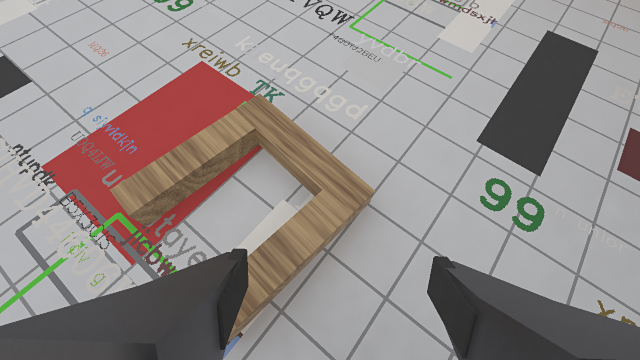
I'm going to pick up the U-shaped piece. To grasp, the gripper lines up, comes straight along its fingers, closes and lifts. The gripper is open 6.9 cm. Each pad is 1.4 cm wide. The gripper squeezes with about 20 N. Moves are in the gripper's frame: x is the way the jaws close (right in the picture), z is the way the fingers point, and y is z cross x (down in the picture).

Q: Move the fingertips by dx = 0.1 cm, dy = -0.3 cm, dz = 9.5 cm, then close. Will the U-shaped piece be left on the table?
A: No.

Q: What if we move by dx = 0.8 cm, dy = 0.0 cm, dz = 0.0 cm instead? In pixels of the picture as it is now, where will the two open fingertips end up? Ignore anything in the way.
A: (268, 268) and (449, 275)

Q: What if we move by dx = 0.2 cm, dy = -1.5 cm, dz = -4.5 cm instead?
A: (198, 335) and (530, 346)

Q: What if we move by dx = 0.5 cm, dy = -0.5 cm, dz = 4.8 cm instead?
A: (279, 207) and (406, 212)
